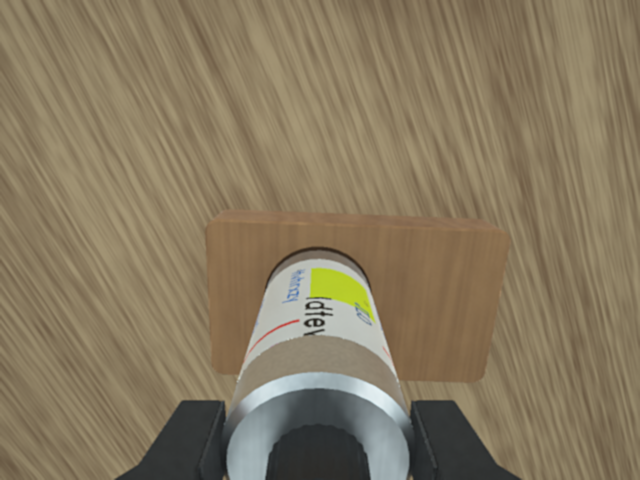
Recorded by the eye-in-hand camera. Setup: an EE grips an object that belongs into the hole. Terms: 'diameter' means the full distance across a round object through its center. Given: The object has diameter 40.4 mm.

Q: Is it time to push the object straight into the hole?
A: Yes. It's lined up and straight, so slide it straight in.
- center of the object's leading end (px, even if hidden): [317, 297]
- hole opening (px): [318, 297]
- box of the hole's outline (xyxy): [264, 246, 371, 344]
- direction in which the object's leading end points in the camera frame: [0.00, -0.30, 0.95]
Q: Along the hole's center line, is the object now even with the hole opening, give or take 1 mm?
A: yes
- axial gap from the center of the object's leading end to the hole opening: 0.3 mm
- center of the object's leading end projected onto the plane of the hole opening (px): [317, 297]
